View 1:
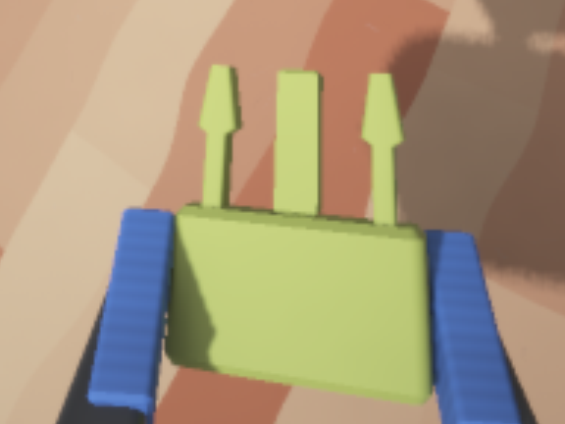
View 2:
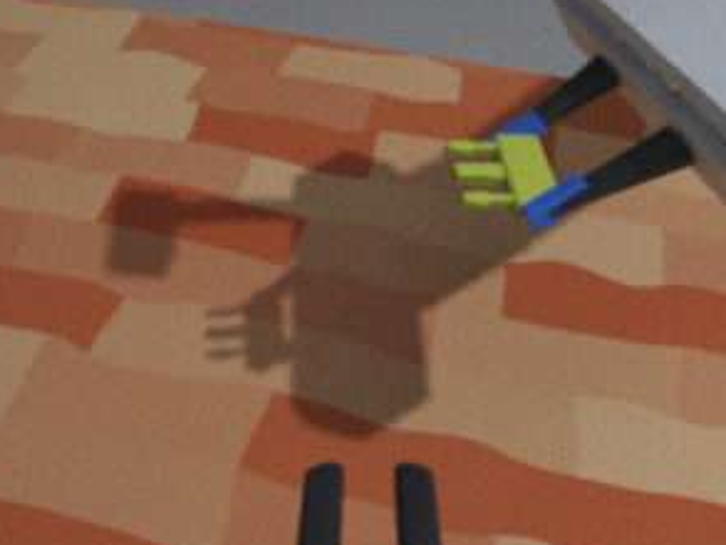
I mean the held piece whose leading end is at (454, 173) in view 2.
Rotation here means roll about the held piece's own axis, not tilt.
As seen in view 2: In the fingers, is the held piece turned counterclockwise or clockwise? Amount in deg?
clockwise, 15°
